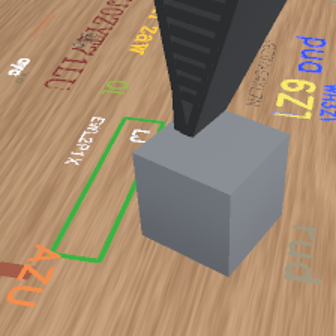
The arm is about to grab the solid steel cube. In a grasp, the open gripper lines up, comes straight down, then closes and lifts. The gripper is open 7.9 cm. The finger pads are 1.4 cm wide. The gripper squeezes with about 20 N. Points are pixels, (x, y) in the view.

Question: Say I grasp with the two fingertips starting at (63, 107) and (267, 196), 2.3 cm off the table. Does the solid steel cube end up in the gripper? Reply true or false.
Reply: true
